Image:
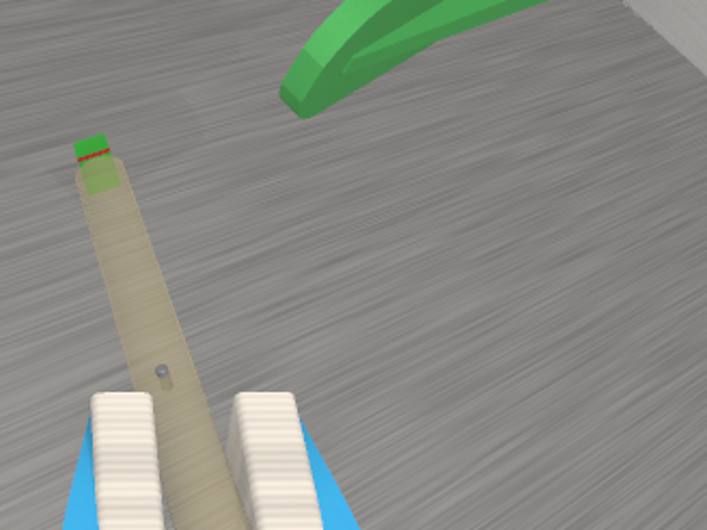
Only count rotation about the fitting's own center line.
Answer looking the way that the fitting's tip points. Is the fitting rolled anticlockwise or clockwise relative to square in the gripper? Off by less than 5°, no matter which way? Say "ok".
anticlockwise

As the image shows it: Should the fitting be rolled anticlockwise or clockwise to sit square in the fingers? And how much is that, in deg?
clockwise, 17°

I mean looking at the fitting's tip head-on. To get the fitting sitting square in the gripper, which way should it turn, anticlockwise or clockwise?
anticlockwise

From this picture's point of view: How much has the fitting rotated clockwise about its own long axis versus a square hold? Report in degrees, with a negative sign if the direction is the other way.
-17

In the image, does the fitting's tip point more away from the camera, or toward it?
away
